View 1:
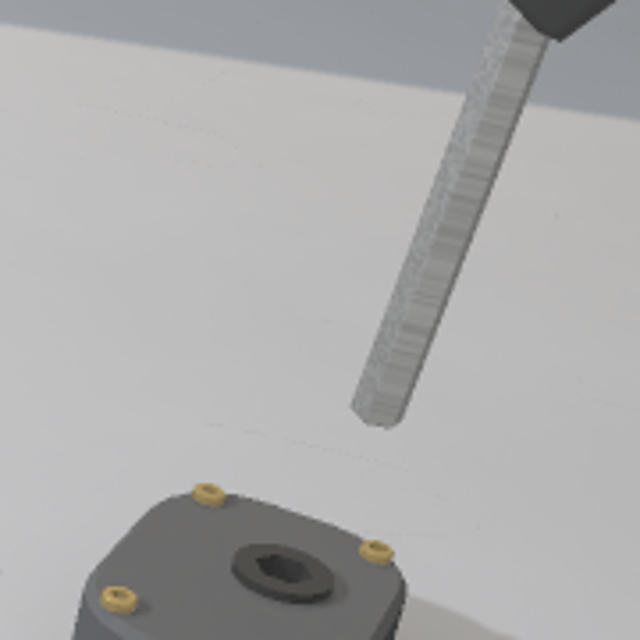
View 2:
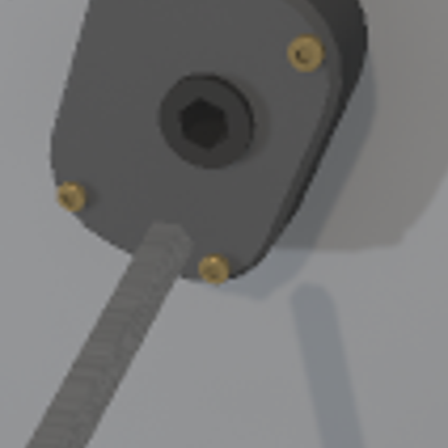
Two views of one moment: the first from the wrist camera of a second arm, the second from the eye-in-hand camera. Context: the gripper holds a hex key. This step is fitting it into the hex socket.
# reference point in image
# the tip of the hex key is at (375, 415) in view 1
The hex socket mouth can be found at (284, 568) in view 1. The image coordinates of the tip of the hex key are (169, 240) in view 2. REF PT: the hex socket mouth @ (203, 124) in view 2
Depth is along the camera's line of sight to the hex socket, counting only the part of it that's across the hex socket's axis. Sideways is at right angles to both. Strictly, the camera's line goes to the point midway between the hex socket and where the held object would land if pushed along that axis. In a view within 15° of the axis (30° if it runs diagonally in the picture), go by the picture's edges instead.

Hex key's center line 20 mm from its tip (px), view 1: (435, 257)
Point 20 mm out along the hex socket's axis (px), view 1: (326, 412)
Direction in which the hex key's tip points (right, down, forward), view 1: [-0.22, 0.84, 0.50]
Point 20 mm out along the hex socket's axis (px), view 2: (133, 212)
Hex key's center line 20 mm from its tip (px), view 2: (104, 359)
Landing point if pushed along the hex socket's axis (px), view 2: (243, 143)
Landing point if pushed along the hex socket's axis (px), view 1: (328, 584)

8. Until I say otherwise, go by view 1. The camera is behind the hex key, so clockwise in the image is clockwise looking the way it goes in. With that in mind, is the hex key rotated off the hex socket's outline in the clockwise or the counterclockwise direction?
It's rotated off in the counterclockwise direction.

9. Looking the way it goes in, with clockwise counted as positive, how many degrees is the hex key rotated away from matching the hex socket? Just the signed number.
-23

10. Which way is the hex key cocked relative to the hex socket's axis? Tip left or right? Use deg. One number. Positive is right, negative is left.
-5

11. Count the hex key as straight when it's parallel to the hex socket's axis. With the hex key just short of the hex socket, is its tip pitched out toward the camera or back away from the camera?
Back away from the camera

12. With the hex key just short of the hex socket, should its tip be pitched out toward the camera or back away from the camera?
Out toward the camera

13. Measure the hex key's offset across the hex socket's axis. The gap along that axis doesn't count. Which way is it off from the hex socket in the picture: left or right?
Right
